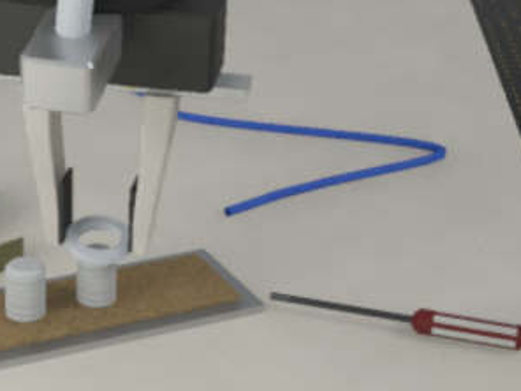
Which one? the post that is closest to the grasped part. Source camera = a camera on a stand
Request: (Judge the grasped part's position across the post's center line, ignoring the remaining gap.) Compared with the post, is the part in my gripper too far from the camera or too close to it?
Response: It's too close to the camera.
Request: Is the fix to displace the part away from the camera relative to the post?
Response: Yes
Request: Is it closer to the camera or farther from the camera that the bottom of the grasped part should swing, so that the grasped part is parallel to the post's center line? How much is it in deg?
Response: closer, 12°
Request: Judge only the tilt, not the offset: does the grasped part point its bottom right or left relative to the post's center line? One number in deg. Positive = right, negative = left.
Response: -2
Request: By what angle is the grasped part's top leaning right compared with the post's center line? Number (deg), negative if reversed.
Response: 2
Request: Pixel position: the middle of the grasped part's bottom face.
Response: (98, 244)
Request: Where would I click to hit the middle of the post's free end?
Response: (96, 250)
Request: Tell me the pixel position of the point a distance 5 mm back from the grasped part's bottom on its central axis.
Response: (99, 235)
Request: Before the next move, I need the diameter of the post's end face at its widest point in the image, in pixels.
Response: 31 px
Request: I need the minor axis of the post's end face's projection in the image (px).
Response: 14 px
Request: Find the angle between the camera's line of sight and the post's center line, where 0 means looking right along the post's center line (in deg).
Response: 63°
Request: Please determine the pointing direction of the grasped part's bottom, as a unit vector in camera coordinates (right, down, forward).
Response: [-0.04, 0.83, 0.56]
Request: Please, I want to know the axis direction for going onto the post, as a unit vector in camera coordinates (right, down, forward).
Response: [-0.01, 0.93, 0.38]
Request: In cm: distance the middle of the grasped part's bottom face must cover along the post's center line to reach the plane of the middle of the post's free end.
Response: 0.66 cm
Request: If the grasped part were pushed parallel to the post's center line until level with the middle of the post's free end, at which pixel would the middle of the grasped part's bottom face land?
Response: (98, 256)
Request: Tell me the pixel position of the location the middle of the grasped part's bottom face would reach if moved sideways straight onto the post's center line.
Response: (97, 238)
